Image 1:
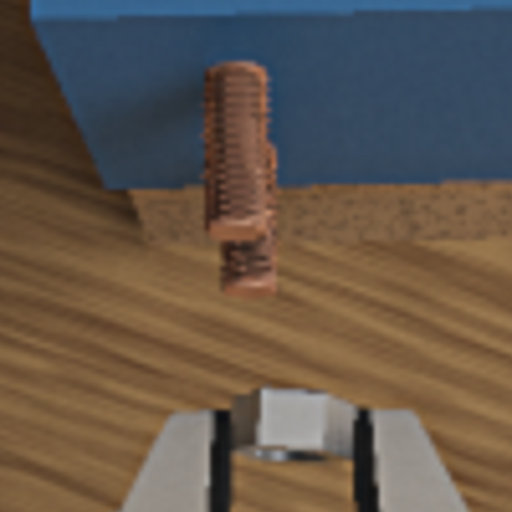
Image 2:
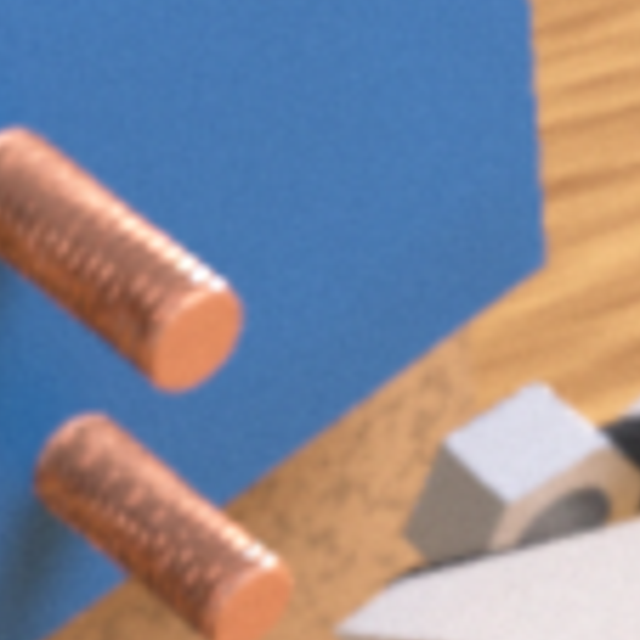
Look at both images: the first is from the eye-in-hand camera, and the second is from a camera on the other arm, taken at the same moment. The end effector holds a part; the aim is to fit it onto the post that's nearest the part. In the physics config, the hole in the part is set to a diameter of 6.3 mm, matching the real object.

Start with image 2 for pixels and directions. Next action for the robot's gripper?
Swing the part's back end 4° up in the image and 3° farther from the camera, pivoting on its leading end. Shift the part 3.8 mm down in the image and 3.7 mm closer to the camera. Then guide it straight on.
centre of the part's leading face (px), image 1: [294, 399]
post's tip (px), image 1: [236, 232]
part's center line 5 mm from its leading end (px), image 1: [290, 454]
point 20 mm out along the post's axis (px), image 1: [238, 453]
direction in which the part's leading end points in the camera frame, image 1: [0.07, -0.98, 0.18]
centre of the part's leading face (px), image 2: [490, 475]
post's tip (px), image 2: [197, 341]
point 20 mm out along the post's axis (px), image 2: [485, 574]
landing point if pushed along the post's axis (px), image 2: [279, 307]
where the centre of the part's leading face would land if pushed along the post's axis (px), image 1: [292, 236]

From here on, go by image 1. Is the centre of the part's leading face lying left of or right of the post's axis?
right

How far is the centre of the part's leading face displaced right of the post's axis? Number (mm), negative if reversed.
5.1
